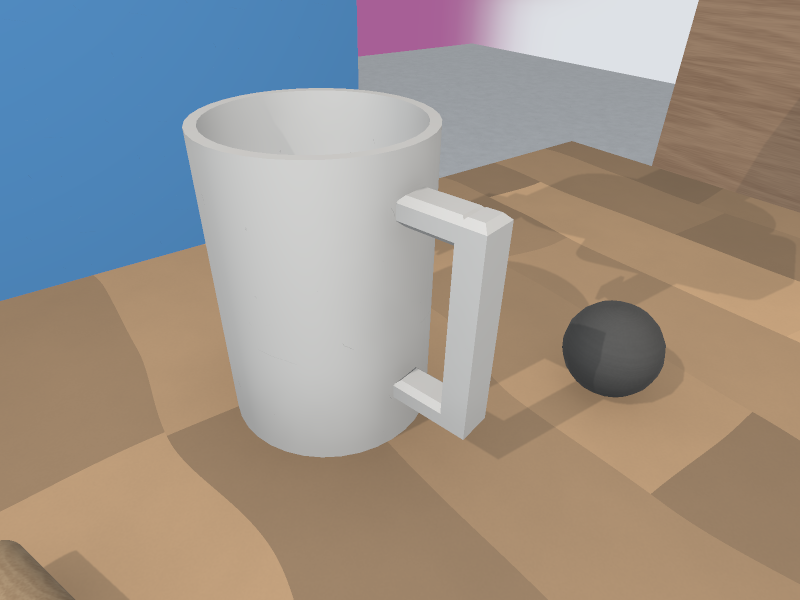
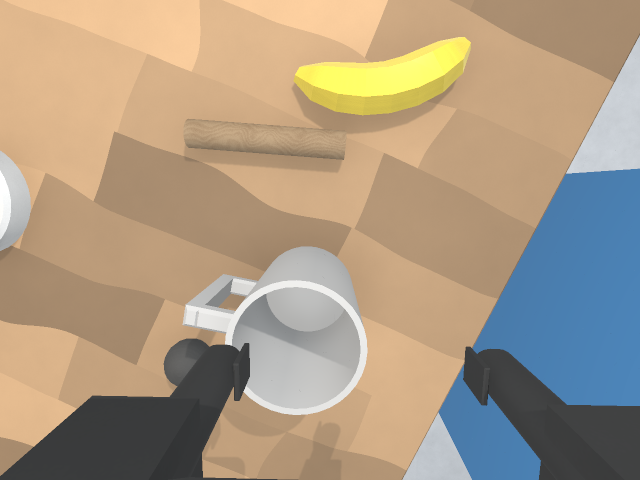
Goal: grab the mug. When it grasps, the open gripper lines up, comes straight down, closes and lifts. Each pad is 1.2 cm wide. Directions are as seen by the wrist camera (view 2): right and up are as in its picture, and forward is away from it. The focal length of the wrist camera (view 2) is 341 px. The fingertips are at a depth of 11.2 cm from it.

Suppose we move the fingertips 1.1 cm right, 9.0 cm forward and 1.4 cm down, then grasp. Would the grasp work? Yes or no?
Yes

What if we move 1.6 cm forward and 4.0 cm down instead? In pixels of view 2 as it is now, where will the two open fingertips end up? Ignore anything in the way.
(258, 452) and (446, 456)

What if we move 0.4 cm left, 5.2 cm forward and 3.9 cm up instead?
(264, 241) and (410, 242)
